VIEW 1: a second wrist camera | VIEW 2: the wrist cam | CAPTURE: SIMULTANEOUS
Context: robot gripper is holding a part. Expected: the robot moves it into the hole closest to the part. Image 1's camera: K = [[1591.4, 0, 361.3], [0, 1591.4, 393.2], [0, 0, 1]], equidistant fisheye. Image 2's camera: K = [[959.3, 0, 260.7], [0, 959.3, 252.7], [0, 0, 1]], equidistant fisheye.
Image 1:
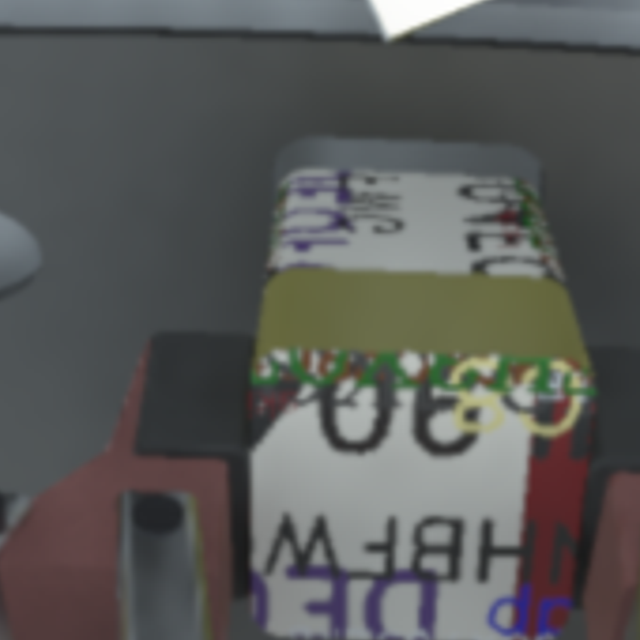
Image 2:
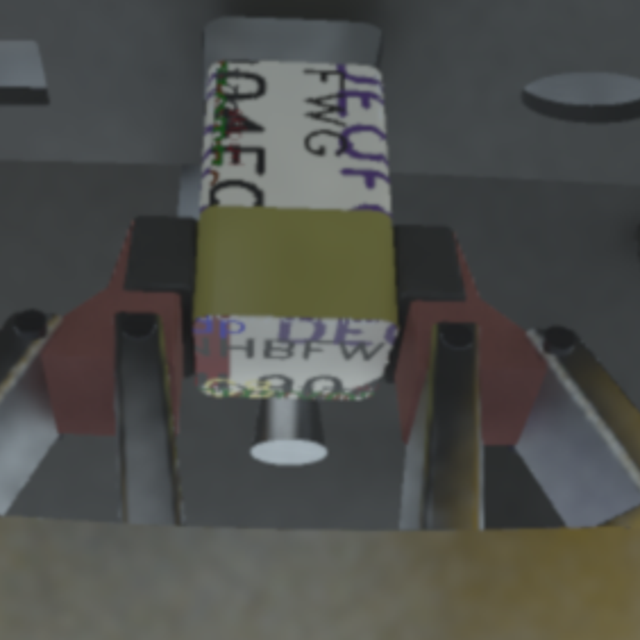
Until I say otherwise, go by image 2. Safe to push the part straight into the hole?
Yes. It's lined up and straight, so push it straight in.
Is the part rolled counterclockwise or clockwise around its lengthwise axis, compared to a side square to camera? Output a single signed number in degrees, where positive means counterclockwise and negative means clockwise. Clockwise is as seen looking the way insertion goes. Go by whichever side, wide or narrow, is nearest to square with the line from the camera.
-3
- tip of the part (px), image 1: [404, 294]
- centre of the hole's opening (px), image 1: [404, 268]
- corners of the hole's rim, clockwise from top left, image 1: [272, 136], [548, 147], [526, 393], [268, 384]
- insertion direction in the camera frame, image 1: [0.00, -0.44, 0.90]
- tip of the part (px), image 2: [291, 116]
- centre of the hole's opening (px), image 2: [290, 80]
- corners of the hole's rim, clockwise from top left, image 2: [201, 16], [388, 24], [366, 137], [204, 130]
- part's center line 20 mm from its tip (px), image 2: [291, 208]
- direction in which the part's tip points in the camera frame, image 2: [0.02, -0.86, 0.51]
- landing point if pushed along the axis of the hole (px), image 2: [291, 81]
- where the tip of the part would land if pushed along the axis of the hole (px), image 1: [402, 267]
